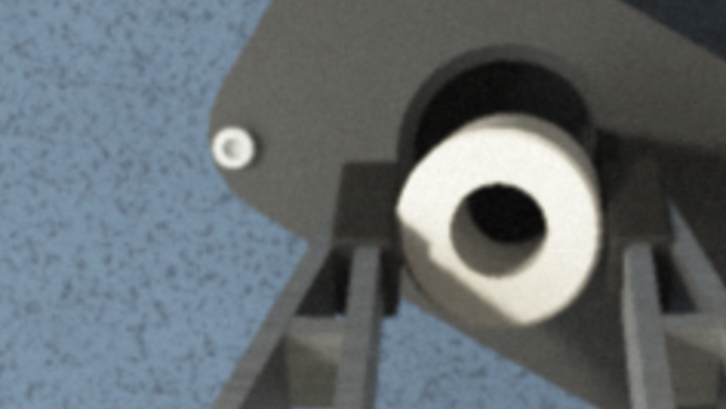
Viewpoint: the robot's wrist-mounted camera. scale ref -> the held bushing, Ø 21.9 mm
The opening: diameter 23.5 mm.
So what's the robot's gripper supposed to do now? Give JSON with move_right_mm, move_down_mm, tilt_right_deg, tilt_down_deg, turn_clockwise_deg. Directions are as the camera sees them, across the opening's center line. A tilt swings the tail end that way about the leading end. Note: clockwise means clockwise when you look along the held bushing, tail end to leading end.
{"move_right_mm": -0.3, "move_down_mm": -6.0, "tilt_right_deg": 3, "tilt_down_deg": 0, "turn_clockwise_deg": 0}
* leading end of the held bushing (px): [510, 202]
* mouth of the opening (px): [508, 154]
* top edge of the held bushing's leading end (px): [510, 114]
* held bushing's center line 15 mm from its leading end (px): [504, 217]
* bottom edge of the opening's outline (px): [508, 247]
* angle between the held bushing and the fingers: 29°
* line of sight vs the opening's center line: 5°

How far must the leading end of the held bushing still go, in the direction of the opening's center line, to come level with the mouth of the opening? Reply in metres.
Hard to tell when looking along the axis: roughly 0.0000 to 0.0060 m. A look from the side would help.
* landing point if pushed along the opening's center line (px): [510, 202]
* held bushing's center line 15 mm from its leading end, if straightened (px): [511, 218]
